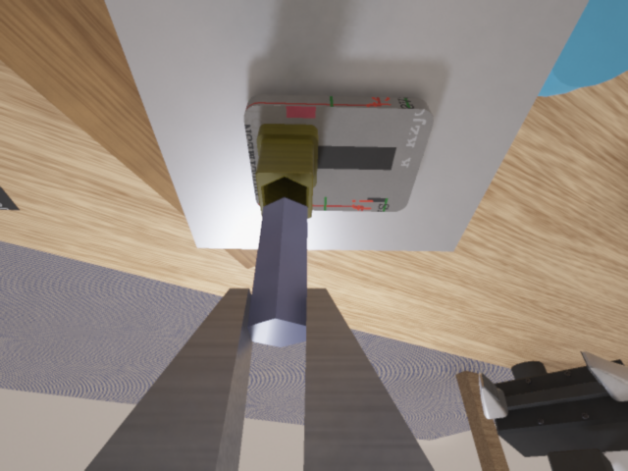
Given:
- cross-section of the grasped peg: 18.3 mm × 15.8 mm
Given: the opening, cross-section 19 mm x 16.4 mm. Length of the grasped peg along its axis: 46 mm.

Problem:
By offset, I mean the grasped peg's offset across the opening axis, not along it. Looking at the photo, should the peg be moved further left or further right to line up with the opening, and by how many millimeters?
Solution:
Further left, 0.8 mm
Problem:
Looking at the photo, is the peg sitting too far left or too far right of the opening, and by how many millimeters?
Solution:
Too far right, 0.8 mm
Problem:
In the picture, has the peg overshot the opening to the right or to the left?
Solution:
It has overshot to the right.
